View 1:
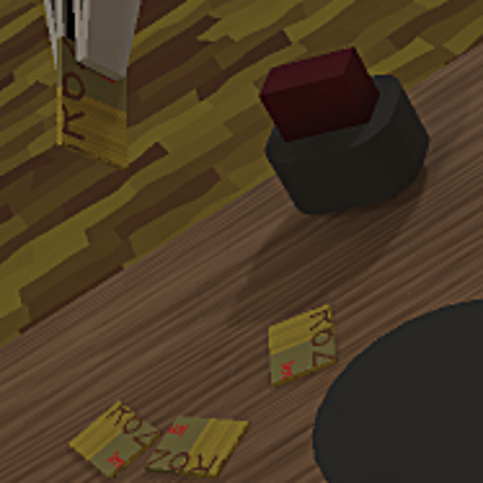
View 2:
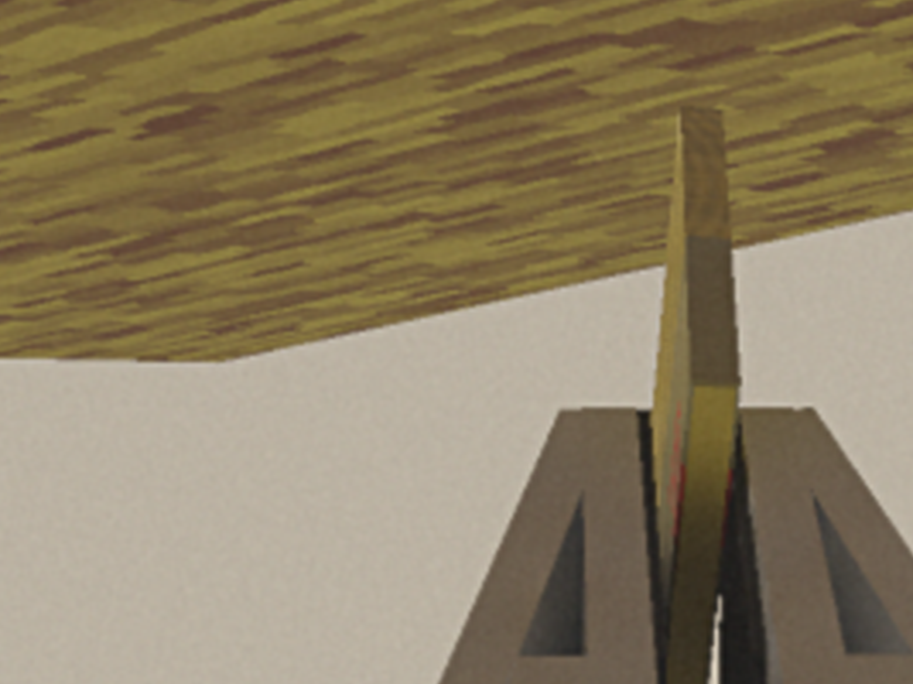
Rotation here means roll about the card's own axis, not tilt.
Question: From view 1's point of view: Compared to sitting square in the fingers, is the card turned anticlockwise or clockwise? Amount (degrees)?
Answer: Anticlockwise, 4.2°

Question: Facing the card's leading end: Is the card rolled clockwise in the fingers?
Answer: No

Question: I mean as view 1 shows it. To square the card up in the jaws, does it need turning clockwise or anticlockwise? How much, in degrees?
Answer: Clockwise, 4.2°

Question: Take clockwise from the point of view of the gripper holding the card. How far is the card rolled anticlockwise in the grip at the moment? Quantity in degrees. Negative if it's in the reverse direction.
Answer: -4.2
